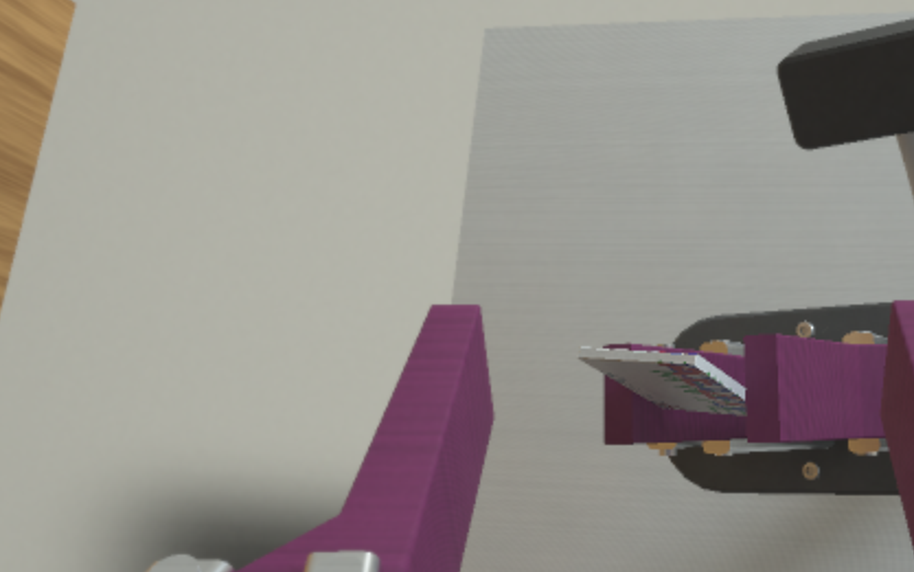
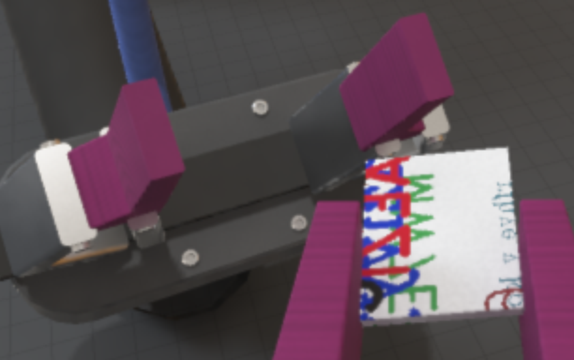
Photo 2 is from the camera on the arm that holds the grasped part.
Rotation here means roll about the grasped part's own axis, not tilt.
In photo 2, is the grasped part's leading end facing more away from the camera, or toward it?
away
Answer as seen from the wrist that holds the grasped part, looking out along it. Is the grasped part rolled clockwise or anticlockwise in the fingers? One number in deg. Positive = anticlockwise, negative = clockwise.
6
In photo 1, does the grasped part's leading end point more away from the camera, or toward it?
toward
